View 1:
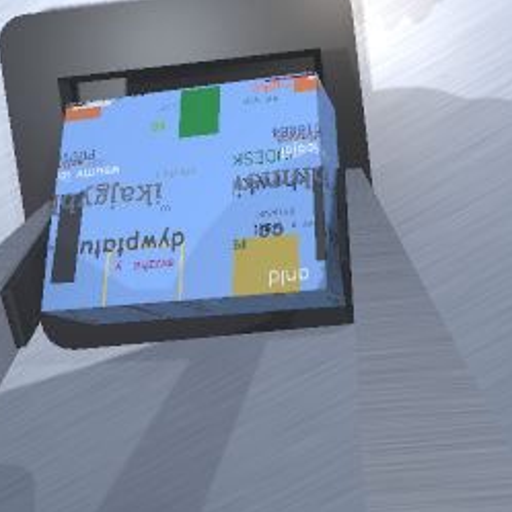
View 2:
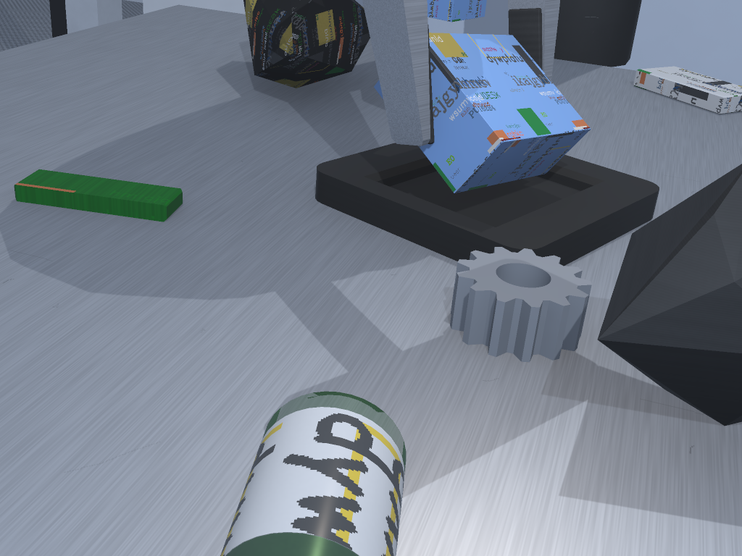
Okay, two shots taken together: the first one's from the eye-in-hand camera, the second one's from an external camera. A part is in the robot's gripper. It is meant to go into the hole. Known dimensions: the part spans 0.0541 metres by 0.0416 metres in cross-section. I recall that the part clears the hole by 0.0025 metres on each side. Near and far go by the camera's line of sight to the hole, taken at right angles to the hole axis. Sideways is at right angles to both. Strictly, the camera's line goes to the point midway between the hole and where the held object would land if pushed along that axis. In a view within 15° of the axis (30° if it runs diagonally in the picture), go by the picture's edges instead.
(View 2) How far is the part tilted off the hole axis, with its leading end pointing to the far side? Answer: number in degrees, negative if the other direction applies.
+14

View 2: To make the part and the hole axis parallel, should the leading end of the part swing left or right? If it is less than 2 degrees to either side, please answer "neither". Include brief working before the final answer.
Leading end at (464, 132)
20 mm back along its center line: (504, 87)
If it were straight, that would be at (472, 69)
The difference has a component of 34.3 px right
At about 3.32 px/mm, that's 34.3 / 3.32 = 10.3 mm
Its tail end leans asin(10.3 / 20) = 31° that way, so its leading end points left
Answer: Right

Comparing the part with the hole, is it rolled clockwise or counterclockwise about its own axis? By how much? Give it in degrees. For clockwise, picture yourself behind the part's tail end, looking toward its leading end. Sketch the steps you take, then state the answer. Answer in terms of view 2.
Across its leading end, its midline runs from (426, 84) to (503, 183)
Matched to the hole, that would run from (426, 84) to (503, 183)
So it's rolled about 0°
Answer: 0 degrees
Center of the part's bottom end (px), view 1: (219, 214)
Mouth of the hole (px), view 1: (201, 167)
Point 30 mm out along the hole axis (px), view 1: (171, 208)
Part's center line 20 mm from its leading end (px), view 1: (186, 189)
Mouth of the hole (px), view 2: (487, 178)
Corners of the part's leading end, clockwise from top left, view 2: (373, 87), (472, 82), (545, 174), (454, 193)
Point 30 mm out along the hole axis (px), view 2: (500, 86)
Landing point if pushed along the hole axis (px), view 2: (458, 176)
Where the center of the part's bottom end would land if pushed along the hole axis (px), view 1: (229, 193)

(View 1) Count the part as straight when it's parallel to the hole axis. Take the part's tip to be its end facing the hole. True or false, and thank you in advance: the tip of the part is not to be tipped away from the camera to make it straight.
True

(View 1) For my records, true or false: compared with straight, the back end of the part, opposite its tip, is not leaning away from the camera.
True
